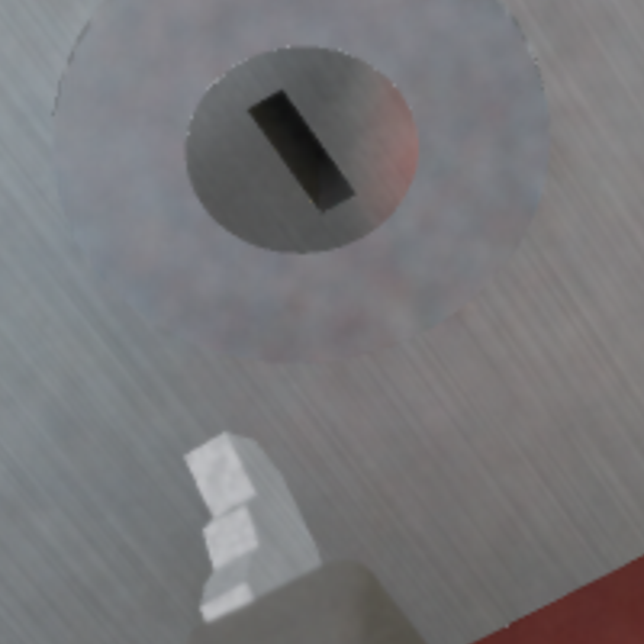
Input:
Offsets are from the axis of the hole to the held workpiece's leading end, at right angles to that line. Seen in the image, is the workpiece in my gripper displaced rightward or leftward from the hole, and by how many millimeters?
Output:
Leftward, 3.9 mm
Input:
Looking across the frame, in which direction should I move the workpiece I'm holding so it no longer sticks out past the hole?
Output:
To the right.
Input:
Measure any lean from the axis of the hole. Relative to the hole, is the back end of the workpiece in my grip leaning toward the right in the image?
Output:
Yes
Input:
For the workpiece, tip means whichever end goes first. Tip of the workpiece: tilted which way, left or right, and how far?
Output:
3° to the left
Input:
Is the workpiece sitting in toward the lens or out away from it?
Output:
out
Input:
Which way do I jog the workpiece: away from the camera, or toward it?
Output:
toward
